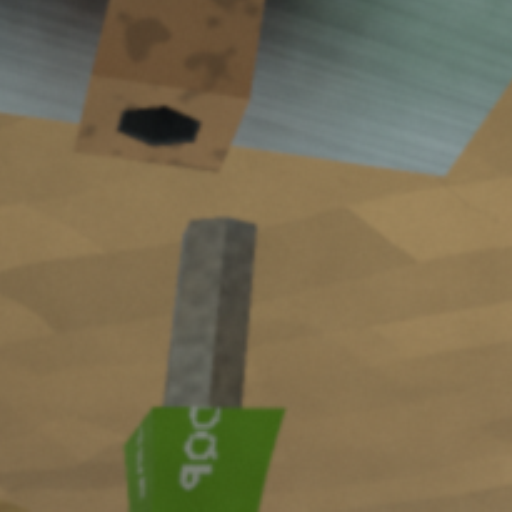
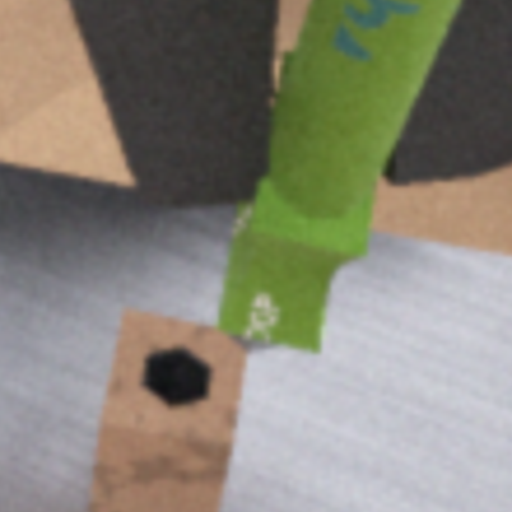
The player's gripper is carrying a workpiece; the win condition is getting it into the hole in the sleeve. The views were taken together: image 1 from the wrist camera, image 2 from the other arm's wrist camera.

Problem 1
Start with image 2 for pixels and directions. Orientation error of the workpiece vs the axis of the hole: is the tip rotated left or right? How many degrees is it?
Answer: Left, 4 deg
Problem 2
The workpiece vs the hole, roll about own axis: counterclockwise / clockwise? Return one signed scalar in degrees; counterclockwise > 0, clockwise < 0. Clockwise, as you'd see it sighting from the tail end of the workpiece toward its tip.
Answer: 0
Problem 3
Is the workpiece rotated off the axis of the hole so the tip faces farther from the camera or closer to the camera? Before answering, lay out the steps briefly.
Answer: Tip at [253, 326]
30 mm back along its center line: [347, 89]
If it were straight, that would be at [318, 32]
The difference has a component of 47.1 px closer to the camera
At about 12.43 px/mm, that's 47.1 / 12.43 = 3.8 mm
Its tail end leans asin(3.8 / 30) = 7° that way, so its tip points farther from the camera
=> Farther
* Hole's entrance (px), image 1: [159, 126]
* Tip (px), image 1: [220, 227]
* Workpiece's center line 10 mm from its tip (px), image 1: [201, 414]
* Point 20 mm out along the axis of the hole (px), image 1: [87, 485]
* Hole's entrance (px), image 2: [176, 376]
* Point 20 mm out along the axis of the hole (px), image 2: [207, 206]
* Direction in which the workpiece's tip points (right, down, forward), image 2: [0.01, 0.55, 0.83]
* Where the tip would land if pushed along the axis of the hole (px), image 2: [242, 376]
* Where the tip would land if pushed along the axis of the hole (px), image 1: [235, 128]
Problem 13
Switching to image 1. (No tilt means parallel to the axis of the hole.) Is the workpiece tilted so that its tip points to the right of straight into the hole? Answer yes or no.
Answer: no
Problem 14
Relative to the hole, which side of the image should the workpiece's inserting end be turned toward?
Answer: Right
